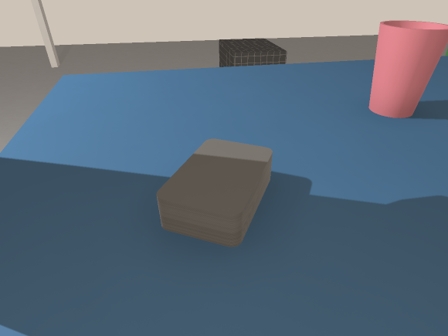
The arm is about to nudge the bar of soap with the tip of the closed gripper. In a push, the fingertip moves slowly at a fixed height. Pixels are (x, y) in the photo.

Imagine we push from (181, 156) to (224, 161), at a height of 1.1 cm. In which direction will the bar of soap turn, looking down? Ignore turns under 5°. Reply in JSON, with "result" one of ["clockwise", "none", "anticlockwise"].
{"result": "clockwise"}

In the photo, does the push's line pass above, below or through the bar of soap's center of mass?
Above it

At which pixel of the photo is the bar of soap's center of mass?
(221, 184)

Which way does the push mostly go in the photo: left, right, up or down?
right
